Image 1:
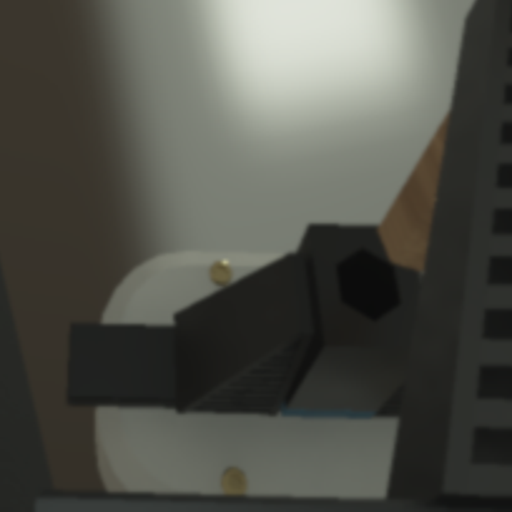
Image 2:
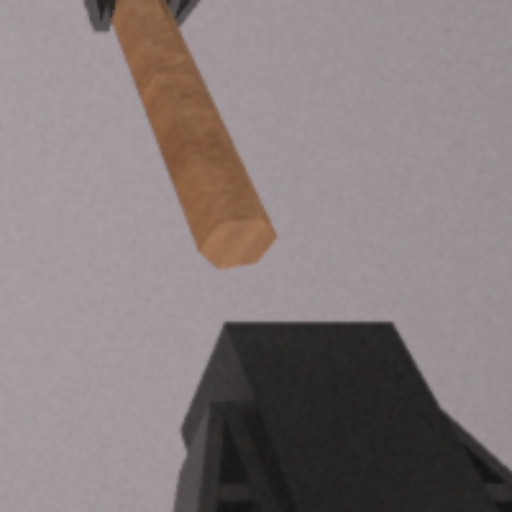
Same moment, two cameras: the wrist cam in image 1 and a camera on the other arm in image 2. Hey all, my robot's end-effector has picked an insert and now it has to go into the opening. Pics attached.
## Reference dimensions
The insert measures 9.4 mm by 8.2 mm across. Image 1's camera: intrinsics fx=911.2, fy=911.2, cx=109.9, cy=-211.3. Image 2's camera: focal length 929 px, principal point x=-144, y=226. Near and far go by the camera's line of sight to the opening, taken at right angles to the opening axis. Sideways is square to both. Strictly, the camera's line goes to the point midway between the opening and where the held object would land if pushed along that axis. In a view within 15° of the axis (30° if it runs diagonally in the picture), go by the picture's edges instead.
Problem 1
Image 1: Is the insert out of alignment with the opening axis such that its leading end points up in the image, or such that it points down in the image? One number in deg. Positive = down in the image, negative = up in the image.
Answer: 0
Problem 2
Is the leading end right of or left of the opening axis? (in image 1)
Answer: right
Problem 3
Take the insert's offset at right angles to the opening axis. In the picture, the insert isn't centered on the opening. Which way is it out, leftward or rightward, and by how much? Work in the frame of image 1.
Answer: Rightward, 1.6 mm
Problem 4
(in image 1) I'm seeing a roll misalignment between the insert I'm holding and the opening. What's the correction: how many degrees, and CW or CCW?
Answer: 14° CW
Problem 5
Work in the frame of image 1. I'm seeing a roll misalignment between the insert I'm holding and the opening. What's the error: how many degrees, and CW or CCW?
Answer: 14° CCW
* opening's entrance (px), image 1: x=368, y=283
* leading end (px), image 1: x=409, y=238
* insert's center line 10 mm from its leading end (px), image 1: x=427, y=212
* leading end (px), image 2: x=237, y=244
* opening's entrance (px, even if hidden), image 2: x=279, y=379
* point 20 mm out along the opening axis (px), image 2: x=224, y=247
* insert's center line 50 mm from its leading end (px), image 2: x=145, y=26
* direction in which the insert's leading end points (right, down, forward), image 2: [0.00, 0.69, -0.73]
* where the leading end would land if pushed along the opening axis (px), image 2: x=295, y=377
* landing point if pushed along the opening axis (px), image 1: x=378, y=285
